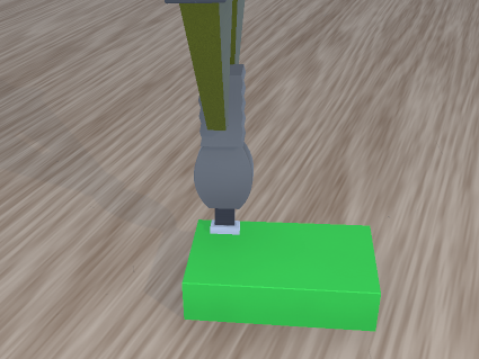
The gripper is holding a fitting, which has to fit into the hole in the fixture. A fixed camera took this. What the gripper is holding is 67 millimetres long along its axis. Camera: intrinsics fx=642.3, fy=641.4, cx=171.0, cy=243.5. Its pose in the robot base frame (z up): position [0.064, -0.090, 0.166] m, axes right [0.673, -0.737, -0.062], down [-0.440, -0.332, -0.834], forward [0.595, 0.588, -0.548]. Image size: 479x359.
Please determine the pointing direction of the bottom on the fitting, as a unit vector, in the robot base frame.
[0.00, 0.00, -1.00]
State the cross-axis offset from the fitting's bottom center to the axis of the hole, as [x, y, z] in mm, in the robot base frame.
[0.5, 0.2, 0.0]
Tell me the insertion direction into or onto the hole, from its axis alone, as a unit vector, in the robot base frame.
[0.00, 0.00, -1.00]
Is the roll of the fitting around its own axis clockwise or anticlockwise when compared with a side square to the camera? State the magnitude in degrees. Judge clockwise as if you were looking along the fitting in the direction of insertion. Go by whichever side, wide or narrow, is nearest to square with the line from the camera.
clockwise, 6 degrees
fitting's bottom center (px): [224, 224]
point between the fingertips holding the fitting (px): [221, 119]
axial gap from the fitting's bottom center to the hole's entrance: 0.2 mm
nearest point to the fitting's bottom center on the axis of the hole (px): [225, 223]
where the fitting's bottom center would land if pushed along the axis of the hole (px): [225, 224]
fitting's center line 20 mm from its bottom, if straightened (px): [224, 182]
